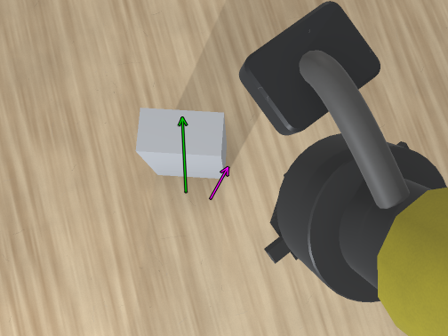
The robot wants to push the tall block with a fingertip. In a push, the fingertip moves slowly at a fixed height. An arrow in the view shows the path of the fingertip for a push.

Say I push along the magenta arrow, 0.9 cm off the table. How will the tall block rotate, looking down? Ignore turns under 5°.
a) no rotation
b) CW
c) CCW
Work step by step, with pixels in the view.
The push goes from [210, 198] to [227, 167].
In the view, it goes mostly up.
The center of mass is at [187, 147]. Projected to the push's height, it's at [191, 157].
The push's line passes right of the center of mass.
Pushing up, right of the center of mass, turns it counterclockwise.
Answer: c
